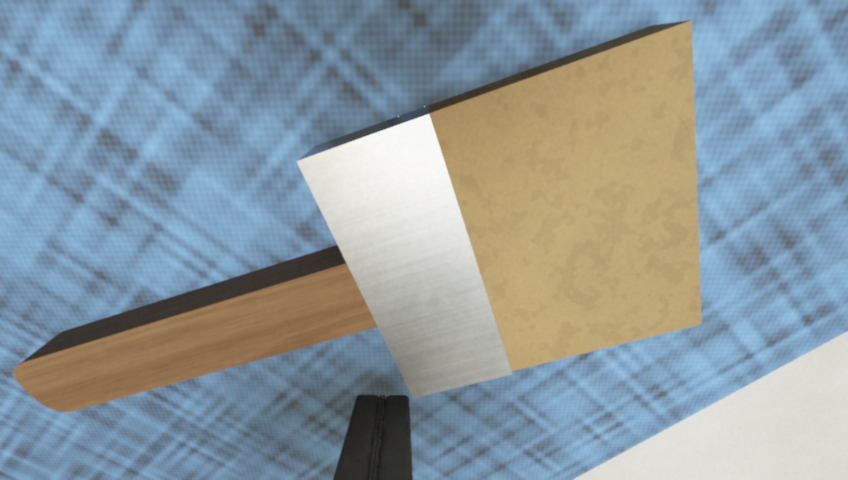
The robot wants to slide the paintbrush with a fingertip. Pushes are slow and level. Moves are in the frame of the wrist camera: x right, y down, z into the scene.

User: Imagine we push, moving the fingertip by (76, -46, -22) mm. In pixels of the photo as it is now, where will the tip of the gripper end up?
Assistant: (712, 266)

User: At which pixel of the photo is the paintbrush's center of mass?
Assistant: (402, 271)

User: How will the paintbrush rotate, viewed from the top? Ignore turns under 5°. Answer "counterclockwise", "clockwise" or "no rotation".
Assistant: counterclockwise

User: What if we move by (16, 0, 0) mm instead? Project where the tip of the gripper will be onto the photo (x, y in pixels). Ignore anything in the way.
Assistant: (439, 422)
